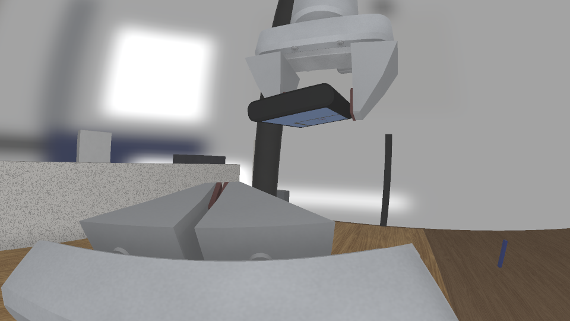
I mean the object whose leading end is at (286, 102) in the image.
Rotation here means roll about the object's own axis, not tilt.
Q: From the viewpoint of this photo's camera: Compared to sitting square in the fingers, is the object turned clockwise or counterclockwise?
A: counterclockwise
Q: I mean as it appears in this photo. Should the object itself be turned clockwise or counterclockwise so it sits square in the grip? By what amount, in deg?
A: clockwise, 10°
